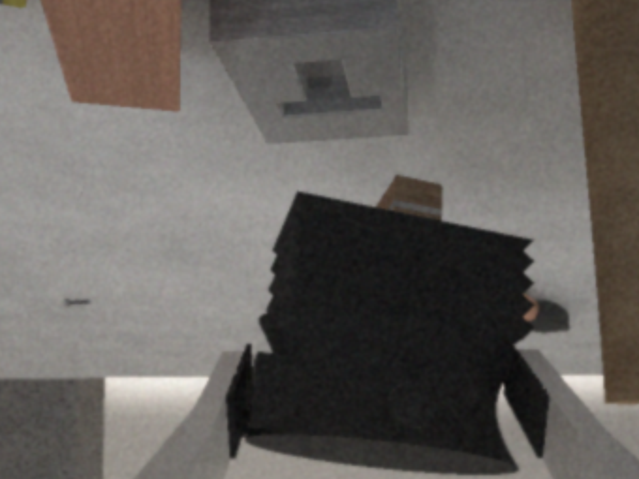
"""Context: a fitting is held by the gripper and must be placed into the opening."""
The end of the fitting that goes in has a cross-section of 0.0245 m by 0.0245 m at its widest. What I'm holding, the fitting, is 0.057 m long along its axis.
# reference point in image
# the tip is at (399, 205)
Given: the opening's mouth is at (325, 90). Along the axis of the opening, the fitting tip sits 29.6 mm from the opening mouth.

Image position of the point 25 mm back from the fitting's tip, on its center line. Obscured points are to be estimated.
(394, 309)

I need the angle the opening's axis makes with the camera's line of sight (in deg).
63.1

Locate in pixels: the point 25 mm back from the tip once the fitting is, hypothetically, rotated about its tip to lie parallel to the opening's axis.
(401, 315)

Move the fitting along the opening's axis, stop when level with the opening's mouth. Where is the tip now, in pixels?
(398, 79)

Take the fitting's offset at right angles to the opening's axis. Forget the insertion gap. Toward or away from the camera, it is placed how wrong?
Too much toward the camera

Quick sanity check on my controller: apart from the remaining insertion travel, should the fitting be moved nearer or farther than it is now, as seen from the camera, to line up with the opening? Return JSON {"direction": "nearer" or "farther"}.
{"direction": "farther"}

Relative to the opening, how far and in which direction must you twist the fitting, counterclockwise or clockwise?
Twist it 22.7° counterclockwise.

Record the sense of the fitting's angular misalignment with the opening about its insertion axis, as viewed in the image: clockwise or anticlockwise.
clockwise

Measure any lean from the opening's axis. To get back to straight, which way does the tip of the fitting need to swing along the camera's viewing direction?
Toward the camera

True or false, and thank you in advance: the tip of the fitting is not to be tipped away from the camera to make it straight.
True
